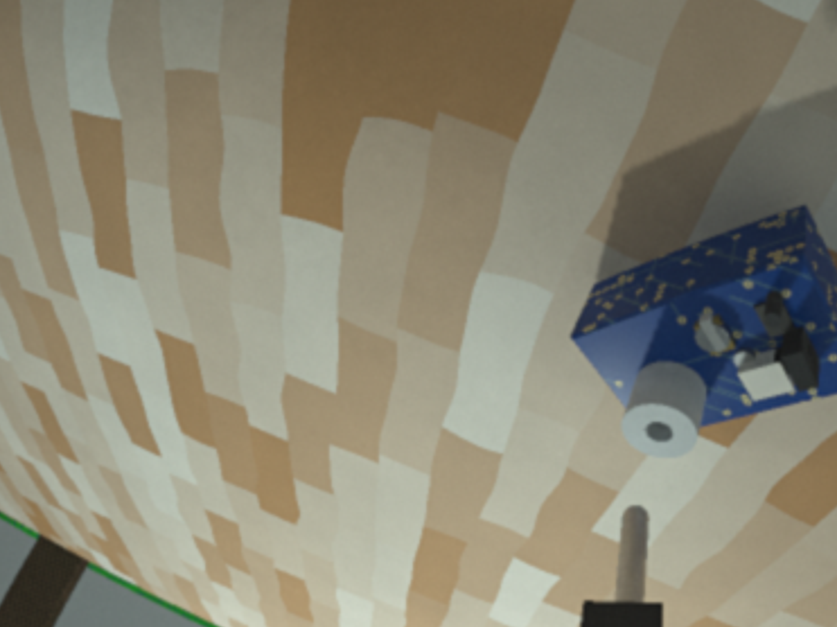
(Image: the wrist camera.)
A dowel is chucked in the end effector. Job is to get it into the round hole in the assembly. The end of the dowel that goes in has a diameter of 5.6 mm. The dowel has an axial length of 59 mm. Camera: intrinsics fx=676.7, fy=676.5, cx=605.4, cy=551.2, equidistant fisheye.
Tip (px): [636, 508]
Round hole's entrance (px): [659, 432]
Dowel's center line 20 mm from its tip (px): [630, 591]
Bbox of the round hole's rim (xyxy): [645, 422, 672, 441]
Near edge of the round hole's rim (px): [661, 423]
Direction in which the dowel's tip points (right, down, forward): [0.08, -0.82, 0.57]
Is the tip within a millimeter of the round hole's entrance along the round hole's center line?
No
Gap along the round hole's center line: 2.03 cm
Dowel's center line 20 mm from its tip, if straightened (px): [613, 590]
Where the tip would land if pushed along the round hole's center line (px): [655, 437]
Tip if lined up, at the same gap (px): [640, 503]
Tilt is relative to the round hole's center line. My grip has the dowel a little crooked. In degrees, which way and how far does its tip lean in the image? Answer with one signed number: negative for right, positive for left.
9°
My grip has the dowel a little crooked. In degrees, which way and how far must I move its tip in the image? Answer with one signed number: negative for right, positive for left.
-9°
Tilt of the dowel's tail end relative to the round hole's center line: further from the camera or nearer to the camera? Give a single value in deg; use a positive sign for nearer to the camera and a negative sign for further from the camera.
3
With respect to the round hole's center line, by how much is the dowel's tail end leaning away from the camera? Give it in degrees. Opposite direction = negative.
-3
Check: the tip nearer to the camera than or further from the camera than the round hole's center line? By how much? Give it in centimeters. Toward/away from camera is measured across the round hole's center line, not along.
Further, 0.19 cm
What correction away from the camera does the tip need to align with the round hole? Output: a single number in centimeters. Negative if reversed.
-0.19
